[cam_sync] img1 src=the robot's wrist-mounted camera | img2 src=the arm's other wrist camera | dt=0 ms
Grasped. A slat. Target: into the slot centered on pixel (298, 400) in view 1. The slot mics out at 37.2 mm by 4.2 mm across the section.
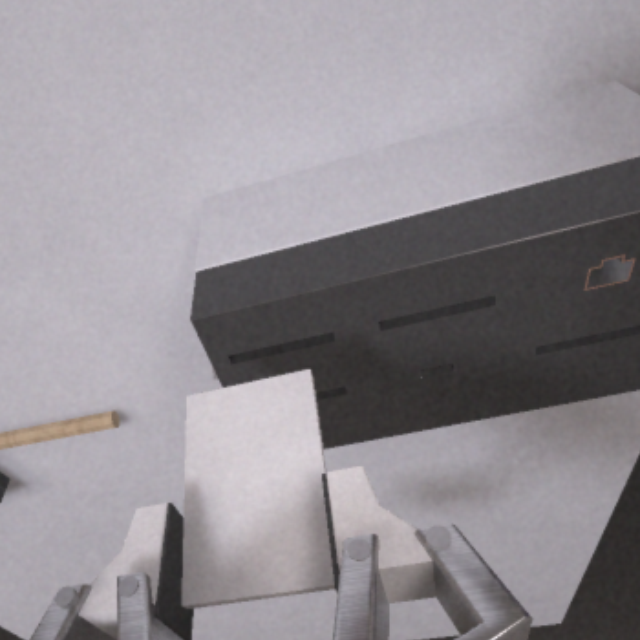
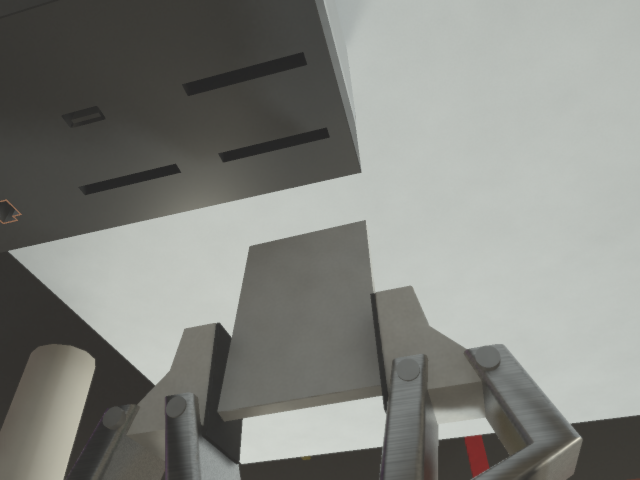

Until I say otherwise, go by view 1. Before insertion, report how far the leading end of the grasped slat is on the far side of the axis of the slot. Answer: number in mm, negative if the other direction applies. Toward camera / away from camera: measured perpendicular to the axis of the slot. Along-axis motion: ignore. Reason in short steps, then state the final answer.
View 1: leading end at (248,385), slot at (298,400)
View 2: leading end at (308,237), slot at (243,74)
Let g be the gap along the axis, d the offset away from view 1's camera, and s the offset to the right in view 1
s ≈ -15.8 mm
In view 1 it looks -5.4 mm out along the axis: 0.72 g + 0.69 d + 0.04 s = -5.4
In view 2 it looks 43.4 mm out along the axis: 0.51 g - 0.83 d + 0.23 s = 43.4
Solving: g = 30.0 mm, d = -38.2 mm
Answer: -38.2
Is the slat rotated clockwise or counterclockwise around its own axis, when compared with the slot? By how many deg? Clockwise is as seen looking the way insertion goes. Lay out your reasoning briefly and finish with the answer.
Across its leading end, its midline runs from (189,399) to (311,372)
Matched to the slot, that would run from (188,398) to (311,372)
So it's rolled about 1° counterclockwise
Answer: 1° counterclockwise
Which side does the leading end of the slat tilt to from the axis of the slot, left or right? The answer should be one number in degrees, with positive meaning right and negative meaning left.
-2
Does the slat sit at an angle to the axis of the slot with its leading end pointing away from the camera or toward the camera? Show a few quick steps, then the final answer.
If it were straight, the slat would be seen about 44° from end-on
It's seen about 54° from end-on
Its tail end leans 54 - 44 = 10° away from the camera, so its leading end points toward the camera
Answer: Toward
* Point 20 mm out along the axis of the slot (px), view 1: (301,440)
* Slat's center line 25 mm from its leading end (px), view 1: (253,464)
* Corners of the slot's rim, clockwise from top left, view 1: (249,406), (345,386), (347,394), (252,413)
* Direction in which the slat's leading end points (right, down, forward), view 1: [-0.07, -0.85, 0.53]
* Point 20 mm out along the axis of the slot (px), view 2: (238,114)
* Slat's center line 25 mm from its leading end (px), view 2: (305,294)
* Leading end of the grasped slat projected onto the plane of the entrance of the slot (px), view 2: (306,172)
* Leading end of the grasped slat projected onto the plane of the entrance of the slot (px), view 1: (248,321)
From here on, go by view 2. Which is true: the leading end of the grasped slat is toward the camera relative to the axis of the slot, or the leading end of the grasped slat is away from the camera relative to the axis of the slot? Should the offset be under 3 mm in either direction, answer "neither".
Away
